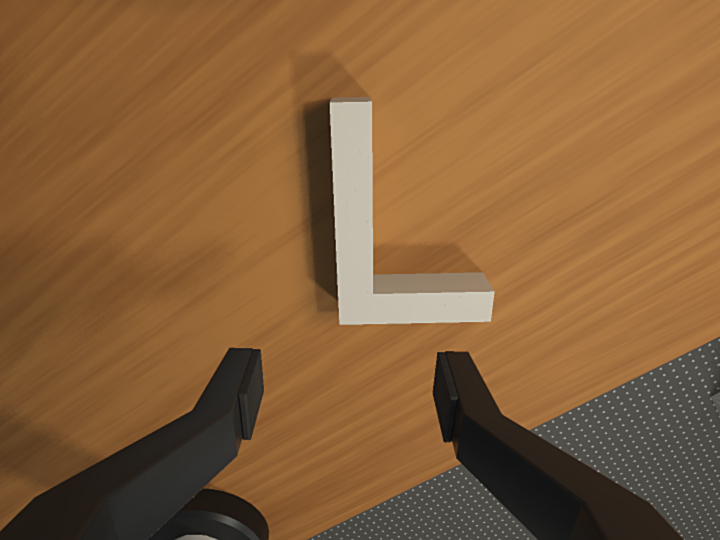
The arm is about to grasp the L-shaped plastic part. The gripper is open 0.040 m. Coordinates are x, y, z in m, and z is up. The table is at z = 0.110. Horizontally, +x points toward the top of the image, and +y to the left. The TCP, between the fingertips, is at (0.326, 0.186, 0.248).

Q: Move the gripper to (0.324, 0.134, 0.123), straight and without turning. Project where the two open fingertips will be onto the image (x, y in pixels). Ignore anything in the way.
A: (419, 209) and (501, 211)

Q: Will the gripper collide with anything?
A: No.

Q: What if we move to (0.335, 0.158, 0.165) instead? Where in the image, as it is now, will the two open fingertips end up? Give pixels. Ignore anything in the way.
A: (372, 217) and (475, 219)

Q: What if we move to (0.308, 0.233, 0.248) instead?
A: (82, 430) and (244, 432)

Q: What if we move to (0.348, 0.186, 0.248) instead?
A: (253, 285) and (441, 288)

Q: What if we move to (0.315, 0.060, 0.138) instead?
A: (581, 238) and (667, 240)

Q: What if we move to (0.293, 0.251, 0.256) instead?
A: (8, 499) and (172, 501)

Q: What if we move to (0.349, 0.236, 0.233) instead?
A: (59, 256) and (227, 259)

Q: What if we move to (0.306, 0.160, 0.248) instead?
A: (376, 432) and (533, 434)
